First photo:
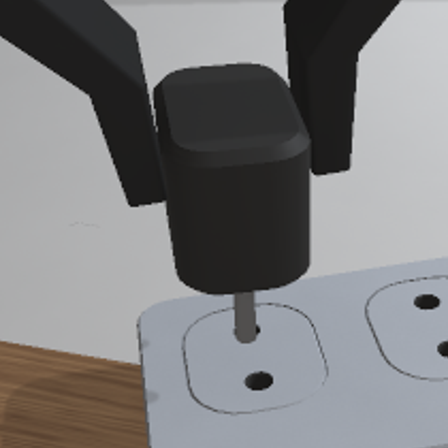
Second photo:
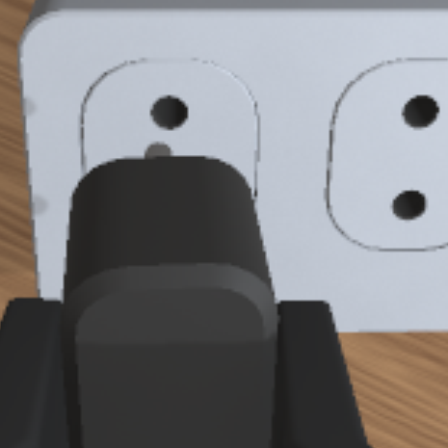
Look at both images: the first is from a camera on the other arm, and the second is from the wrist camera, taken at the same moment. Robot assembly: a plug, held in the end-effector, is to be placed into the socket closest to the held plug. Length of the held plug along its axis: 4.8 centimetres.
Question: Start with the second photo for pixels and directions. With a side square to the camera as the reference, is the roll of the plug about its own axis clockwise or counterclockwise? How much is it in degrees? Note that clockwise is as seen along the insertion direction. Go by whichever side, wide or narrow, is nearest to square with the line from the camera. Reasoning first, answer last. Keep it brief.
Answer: Across its tip, its midline runs from (146, 203) to (171, 202)
Square to the camera, that would run from (146, 203) to (171, 201)
So it's rolled about 2° clockwise
Final answer: 2° clockwise
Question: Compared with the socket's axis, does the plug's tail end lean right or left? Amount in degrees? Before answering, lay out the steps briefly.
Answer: Tip at (159, 202)
30 mm back along its center line: (165, 315)
If it were straight, that would be at (156, 311)
The difference has a component of 10.1 px right
At about 7.17 px/mm, that's 10.1 / 7.17 = 1.4 mm
Its tail end leans asin(1.4 / 30) = 3° that way, so its tip points left
Final answer: 3° right
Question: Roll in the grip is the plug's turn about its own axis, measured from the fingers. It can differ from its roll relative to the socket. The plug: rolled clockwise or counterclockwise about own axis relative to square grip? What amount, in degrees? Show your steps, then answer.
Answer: Across its tip, its midline runs from (146, 203) to (171, 202)
Square in the fingers, that would run from (146, 202) to (171, 202)
So it's rolled about 0°
Final answer: 0°
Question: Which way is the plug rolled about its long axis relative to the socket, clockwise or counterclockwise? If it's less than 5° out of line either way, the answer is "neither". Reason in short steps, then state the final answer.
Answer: Across its tip, its midline runs from (146, 203) to (171, 202)
Matched to the socket, that would run from (146, 202) to (171, 202)
So it's rolled about 0°
Final answer: neither
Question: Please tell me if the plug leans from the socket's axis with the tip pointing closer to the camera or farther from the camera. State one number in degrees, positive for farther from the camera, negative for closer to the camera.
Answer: -1
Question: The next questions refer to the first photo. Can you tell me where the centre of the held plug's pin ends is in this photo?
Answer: (240, 312)
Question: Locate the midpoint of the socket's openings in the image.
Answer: (252, 355)
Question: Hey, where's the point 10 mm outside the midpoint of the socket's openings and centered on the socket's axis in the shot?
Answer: (248, 319)
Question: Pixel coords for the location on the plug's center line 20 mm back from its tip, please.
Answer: (235, 233)
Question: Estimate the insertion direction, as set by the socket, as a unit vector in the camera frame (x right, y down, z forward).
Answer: [0.06, 0.76, 0.65]
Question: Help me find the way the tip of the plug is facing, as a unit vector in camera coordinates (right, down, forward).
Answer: [0.01, 0.75, 0.67]
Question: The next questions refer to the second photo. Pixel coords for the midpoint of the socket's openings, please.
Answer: (169, 161)
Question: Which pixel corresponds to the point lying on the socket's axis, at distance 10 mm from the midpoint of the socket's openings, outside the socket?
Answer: (169, 188)
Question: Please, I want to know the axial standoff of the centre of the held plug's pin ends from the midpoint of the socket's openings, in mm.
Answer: 13.0
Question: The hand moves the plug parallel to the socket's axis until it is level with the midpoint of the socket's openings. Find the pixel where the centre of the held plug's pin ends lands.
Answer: (160, 165)
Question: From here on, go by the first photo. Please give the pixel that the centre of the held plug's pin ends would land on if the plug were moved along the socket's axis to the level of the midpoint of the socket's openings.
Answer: (245, 358)
